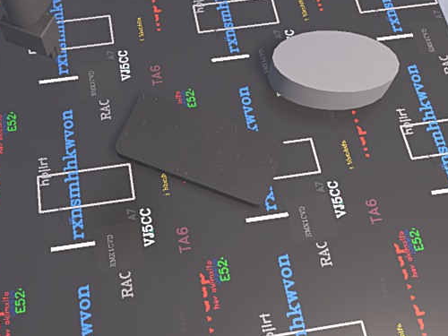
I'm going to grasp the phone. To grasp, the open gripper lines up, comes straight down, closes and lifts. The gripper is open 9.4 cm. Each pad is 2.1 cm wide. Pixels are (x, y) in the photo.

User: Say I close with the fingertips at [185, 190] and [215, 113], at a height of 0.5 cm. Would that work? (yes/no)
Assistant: yes
